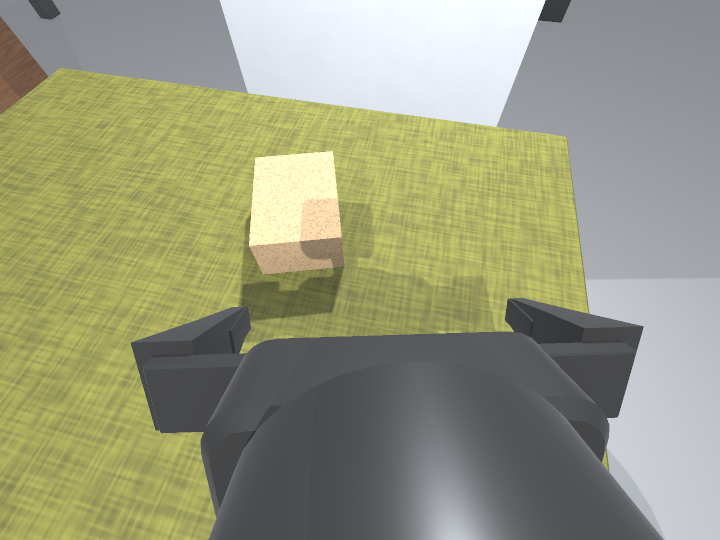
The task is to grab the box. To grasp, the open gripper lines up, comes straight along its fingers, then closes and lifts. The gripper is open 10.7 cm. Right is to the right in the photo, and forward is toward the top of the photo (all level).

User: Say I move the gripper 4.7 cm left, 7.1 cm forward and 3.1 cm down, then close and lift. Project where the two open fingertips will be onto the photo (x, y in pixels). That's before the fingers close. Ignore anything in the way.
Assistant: (206, 229) and (382, 223)

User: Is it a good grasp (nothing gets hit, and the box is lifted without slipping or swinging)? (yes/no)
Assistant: yes

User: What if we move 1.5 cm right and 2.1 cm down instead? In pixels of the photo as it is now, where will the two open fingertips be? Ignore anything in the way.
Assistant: (294, 334) and (521, 327)

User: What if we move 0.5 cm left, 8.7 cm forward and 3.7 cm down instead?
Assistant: (280, 214) and (446, 209)

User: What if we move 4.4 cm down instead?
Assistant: (273, 349) and (475, 343)

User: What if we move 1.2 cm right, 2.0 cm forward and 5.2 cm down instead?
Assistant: (302, 320) and (487, 314)
